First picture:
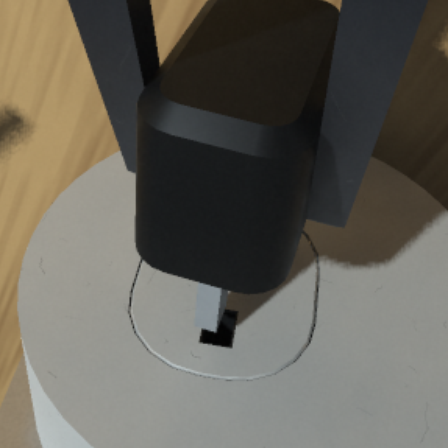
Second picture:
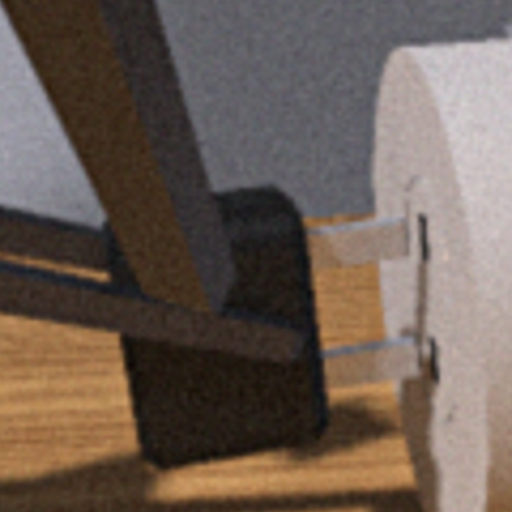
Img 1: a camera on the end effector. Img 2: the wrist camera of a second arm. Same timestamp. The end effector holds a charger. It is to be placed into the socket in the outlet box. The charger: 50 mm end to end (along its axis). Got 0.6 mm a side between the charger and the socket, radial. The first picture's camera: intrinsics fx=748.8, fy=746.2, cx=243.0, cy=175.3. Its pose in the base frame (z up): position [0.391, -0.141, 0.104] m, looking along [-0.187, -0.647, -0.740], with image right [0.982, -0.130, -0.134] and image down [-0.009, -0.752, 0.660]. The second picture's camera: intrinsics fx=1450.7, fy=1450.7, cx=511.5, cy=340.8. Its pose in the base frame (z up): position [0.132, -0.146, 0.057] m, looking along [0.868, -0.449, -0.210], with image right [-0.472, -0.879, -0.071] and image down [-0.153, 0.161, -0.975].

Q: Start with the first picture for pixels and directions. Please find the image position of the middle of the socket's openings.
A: (228, 280)

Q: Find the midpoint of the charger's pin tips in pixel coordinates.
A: (227, 274)

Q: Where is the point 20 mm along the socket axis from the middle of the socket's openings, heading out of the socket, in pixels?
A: (238, 207)

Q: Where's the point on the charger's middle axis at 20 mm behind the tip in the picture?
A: (237, 196)

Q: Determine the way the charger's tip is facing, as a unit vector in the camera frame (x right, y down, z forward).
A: [-0.10, 0.76, 0.64]

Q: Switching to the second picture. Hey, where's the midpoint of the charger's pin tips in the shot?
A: (412, 296)

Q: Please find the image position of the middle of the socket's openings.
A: (429, 299)

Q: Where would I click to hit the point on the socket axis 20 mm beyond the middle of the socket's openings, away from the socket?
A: (315, 312)

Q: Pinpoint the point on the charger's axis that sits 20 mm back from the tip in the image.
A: (299, 314)

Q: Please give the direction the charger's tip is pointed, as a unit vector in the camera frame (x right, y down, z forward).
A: [0.96, -0.16, 0.23]

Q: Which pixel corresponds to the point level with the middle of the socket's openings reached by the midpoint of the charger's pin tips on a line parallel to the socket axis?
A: (429, 294)

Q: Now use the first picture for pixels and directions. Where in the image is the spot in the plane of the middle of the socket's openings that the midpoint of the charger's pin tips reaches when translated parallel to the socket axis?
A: (226, 283)

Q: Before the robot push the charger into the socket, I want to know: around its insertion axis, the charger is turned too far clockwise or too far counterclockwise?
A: Too far clockwise

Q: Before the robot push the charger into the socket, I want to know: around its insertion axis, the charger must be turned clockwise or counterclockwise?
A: Counterclockwise

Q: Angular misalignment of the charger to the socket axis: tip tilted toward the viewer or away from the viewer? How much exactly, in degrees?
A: 2.2 deg toward

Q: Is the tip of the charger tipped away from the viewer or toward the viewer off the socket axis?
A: Toward

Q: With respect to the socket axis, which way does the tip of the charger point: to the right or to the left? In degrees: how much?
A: 0.0 deg

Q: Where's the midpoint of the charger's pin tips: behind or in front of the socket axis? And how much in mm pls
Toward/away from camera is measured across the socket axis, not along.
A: 0.9 mm in front

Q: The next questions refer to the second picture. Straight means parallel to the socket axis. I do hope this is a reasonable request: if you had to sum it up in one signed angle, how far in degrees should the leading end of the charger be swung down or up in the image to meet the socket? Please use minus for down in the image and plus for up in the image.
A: -2.2°

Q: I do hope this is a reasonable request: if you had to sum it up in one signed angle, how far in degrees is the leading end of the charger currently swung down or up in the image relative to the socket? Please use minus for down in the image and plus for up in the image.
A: +2.2°

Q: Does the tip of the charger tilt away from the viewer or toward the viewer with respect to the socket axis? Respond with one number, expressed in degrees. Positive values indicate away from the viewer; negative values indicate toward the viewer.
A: -0.3
